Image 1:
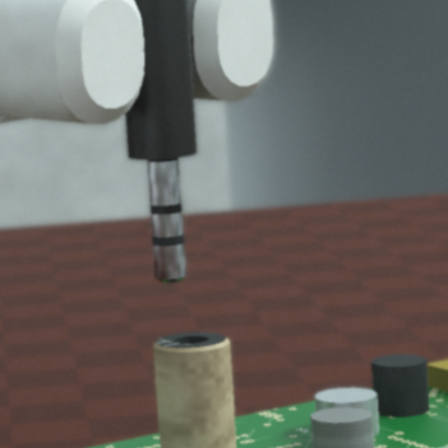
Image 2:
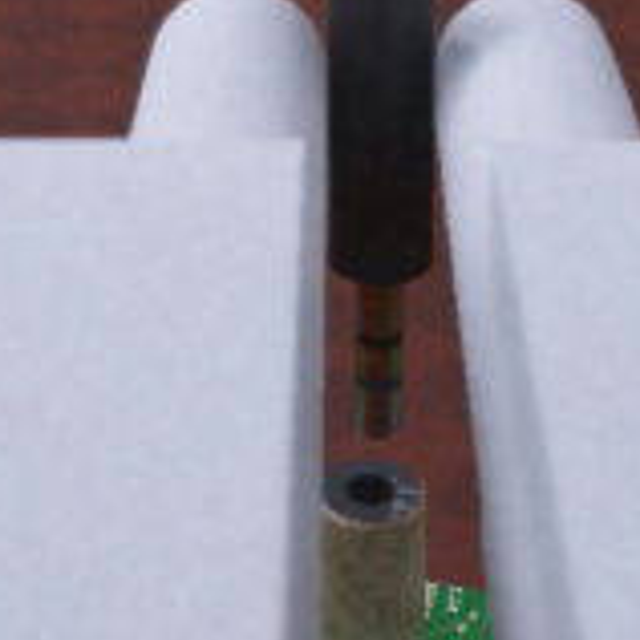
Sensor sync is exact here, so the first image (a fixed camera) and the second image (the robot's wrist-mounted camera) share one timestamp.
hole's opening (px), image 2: (370, 490)
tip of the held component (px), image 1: (170, 280)
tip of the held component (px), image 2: (378, 429)
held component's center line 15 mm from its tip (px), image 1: (161, 146)
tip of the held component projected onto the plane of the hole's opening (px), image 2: (378, 507)
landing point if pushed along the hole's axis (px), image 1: (174, 339)
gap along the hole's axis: 0.0066 m
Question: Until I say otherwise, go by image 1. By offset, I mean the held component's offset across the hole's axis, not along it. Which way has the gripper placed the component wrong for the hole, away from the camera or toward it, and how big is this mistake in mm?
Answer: Away from the camera, 1.1 mm.
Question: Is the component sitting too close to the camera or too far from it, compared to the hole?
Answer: Too far
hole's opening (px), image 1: (191, 340)
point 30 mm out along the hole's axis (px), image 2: (372, 126)
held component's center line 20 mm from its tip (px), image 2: (380, 182)
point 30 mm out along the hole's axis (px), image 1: (173, 69)
